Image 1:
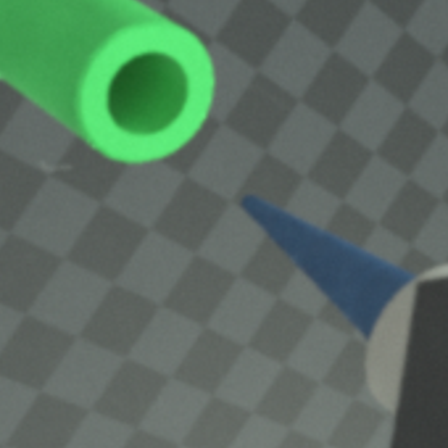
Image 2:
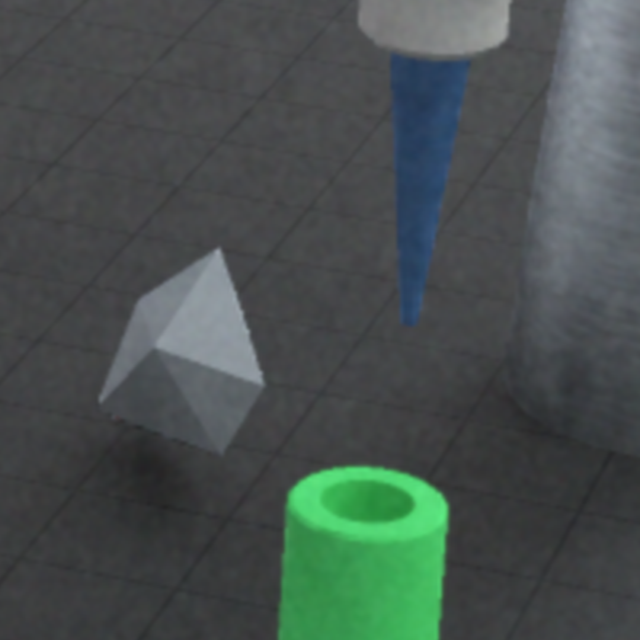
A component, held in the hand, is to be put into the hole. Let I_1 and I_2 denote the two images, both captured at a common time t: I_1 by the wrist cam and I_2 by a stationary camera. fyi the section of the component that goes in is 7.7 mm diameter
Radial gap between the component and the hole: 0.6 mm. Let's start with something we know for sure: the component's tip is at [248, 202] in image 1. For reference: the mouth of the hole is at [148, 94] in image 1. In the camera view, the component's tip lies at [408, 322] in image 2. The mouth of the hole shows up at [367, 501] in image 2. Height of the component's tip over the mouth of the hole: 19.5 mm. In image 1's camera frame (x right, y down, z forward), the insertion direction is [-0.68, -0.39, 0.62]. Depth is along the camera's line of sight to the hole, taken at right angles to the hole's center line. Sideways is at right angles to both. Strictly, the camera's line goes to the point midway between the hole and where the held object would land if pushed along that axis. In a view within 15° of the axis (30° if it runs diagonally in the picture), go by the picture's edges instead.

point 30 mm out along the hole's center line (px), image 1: [314, 204]
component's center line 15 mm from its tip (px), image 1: [338, 268]
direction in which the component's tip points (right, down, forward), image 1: [-0.68, -0.40, 0.62]
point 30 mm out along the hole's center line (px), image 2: [388, 200]
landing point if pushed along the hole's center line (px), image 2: [395, 517]
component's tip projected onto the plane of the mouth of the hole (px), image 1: [147, 131]

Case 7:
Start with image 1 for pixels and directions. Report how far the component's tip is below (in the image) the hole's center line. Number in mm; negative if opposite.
+3.2

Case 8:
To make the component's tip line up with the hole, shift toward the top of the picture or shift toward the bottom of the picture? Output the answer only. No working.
up

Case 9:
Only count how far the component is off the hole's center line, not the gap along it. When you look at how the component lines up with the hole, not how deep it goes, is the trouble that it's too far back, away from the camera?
Yes

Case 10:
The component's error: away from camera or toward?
Away from the camera.

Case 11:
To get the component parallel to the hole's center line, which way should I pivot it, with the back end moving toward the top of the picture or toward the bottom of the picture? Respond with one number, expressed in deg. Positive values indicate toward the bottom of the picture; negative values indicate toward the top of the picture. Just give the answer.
-1

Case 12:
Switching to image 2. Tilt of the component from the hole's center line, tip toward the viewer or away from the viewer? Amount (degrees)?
1 degree away

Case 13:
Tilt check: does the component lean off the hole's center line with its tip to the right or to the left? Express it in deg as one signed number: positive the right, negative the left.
-1
